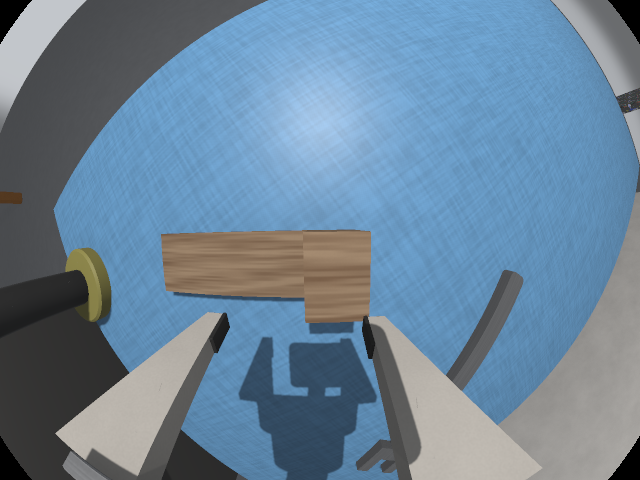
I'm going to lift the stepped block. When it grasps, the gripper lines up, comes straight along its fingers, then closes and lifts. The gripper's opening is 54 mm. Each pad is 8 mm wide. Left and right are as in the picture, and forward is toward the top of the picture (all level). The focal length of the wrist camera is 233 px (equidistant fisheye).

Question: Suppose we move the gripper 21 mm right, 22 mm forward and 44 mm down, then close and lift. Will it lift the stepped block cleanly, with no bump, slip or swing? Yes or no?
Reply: Yes

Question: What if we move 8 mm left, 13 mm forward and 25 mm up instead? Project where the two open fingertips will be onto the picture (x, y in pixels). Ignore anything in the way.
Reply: [174, 307] and [351, 317]

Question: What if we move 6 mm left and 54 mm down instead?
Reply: [251, 286] and [337, 288]

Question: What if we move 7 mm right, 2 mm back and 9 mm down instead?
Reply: [250, 318] and [373, 318]

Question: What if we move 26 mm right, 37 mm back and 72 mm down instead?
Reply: [303, 329] and [377, 328]

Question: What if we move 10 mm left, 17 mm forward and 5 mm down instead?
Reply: [209, 276] and [338, 279]

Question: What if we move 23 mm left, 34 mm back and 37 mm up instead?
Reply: [157, 425] and [301, 455]

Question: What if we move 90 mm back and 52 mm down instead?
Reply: [269, 399] and [342, 400]

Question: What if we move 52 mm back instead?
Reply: [244, 411] and [354, 415]
